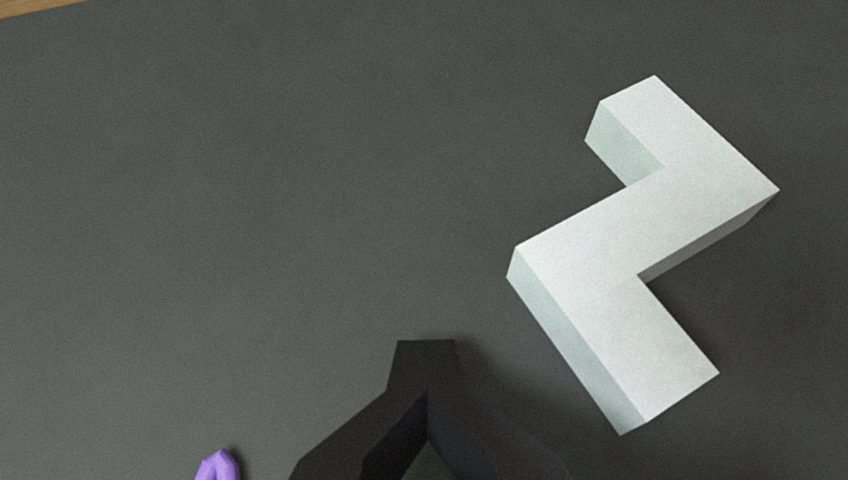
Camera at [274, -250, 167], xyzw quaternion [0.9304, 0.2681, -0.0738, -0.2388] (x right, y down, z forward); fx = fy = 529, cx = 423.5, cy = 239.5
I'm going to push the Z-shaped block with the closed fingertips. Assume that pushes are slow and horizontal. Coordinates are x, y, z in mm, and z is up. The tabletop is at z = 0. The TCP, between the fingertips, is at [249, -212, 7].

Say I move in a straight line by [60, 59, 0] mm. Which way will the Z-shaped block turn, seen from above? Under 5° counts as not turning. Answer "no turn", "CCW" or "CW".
CCW

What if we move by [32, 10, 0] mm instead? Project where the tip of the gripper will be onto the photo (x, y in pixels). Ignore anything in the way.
[535, 390]

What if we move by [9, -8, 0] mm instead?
[437, 402]

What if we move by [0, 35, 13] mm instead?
[486, 256]

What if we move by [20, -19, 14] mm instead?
[452, 450]
